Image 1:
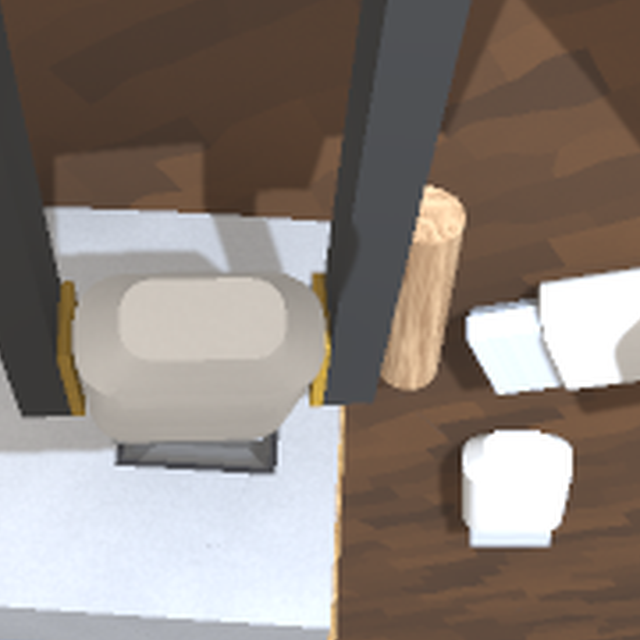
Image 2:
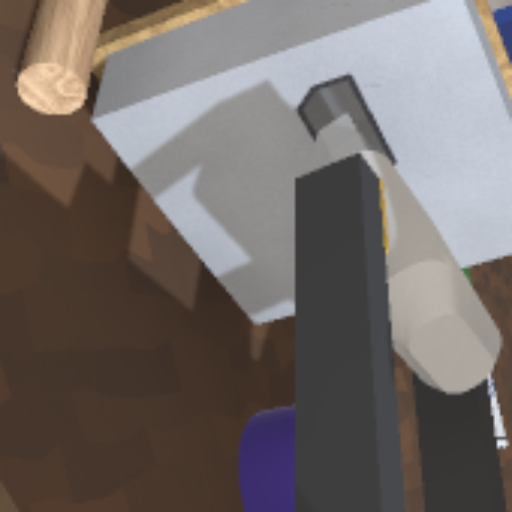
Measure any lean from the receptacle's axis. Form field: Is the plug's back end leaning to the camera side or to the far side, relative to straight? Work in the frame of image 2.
The back end leans 11.4° to the camera side.
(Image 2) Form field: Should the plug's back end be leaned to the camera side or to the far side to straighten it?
The back end should be leaned 11.4° to the far side.
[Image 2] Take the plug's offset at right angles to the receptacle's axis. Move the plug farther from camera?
No
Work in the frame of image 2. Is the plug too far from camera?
Yes
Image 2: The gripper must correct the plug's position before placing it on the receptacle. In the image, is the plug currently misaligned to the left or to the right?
To the right
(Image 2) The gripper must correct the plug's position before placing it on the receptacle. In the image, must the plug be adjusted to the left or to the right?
To the left
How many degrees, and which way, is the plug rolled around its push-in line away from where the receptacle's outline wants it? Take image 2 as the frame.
6.7° counterclockwise.
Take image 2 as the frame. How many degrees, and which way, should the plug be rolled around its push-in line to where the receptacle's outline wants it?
6.7° clockwise.
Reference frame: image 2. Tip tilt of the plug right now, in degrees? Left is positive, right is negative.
+14.1°
